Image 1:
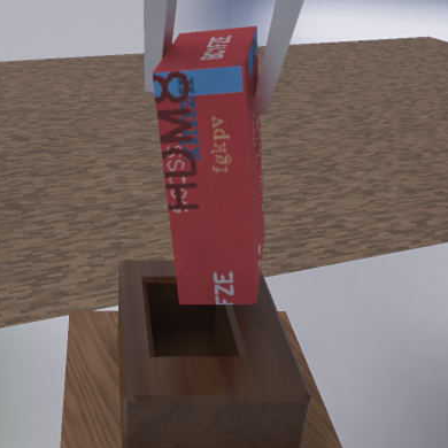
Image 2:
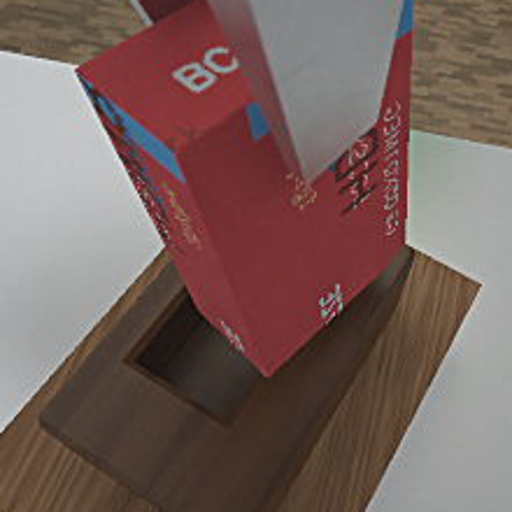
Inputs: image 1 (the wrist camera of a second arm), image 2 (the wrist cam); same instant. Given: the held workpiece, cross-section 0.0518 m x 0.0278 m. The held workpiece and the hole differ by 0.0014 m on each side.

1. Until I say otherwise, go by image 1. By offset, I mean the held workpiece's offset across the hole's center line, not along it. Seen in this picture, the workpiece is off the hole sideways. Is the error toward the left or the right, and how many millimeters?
Toward the right, 11.8 mm
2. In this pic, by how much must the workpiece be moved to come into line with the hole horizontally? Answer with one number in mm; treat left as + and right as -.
+11.8 mm
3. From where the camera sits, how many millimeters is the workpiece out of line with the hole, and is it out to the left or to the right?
11.8 mm, to the right
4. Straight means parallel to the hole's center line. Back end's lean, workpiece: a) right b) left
b
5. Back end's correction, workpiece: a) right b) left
a
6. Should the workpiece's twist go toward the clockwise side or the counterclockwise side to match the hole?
counterclockwise
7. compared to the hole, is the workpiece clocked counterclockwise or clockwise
clockwise
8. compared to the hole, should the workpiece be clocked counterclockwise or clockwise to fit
counterclockwise
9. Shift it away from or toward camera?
Toward
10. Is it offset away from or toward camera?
Away
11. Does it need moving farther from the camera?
No.
